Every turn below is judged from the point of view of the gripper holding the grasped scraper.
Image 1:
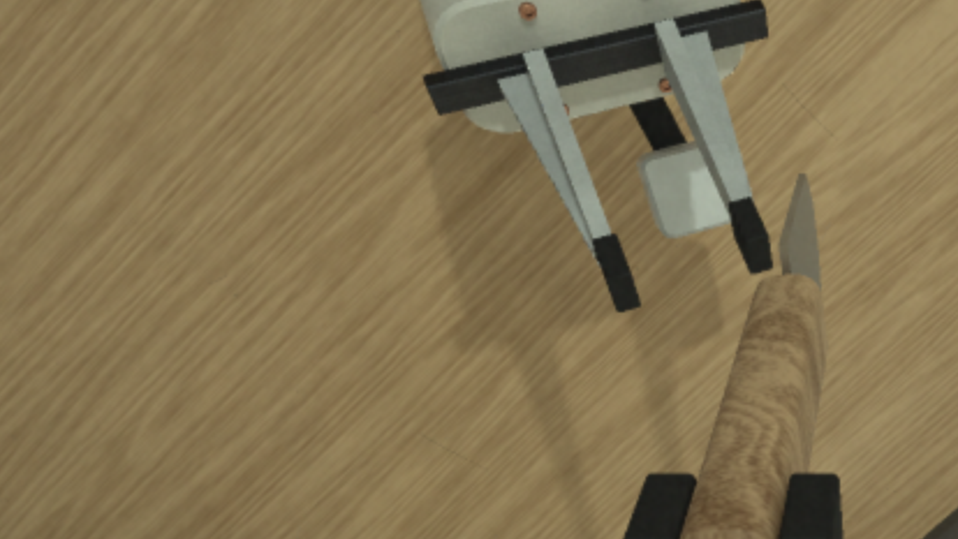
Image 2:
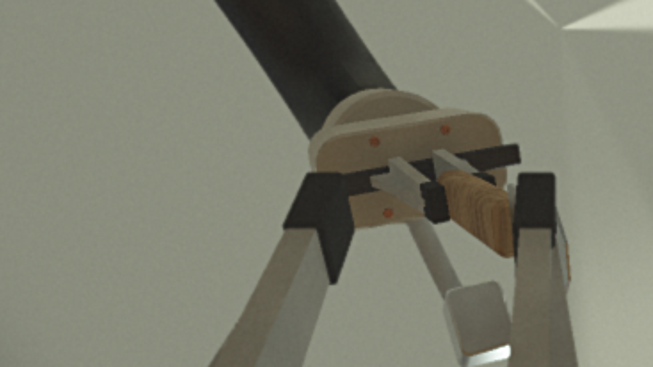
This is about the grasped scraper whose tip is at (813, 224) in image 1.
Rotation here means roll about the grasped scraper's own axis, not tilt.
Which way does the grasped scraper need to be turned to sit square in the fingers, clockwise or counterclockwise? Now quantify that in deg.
3 deg clockwise
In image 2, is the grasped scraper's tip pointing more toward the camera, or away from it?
toward
